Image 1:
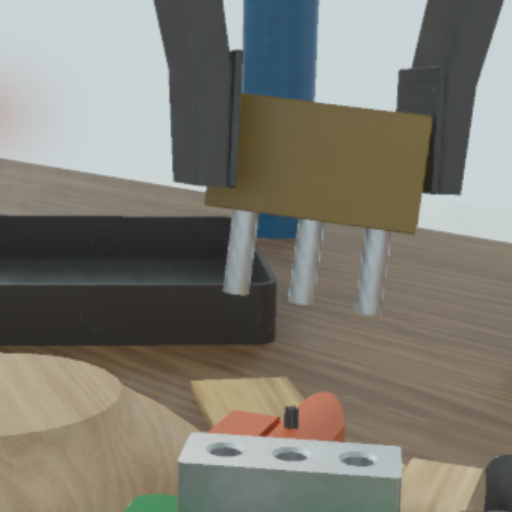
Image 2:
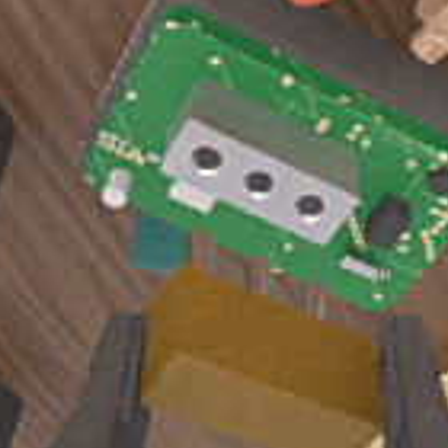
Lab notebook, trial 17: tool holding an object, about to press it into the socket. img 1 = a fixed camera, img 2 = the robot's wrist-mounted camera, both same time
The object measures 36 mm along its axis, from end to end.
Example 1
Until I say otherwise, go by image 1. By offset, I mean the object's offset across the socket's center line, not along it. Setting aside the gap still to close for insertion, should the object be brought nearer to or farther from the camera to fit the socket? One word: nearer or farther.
nearer

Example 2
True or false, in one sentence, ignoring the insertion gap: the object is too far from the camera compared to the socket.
True, it is too far from the camera.

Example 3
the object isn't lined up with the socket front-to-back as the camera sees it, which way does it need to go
forward, toward the camera

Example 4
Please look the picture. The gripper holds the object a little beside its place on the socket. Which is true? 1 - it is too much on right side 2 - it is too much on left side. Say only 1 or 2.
1

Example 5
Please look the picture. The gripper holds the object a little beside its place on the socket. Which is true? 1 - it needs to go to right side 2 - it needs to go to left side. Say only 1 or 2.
2

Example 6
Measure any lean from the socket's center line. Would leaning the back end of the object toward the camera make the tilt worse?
No

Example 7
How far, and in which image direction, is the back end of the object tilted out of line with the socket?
6° to the right

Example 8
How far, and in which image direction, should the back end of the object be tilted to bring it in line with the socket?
6° to the left

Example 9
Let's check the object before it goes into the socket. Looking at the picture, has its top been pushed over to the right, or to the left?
Right
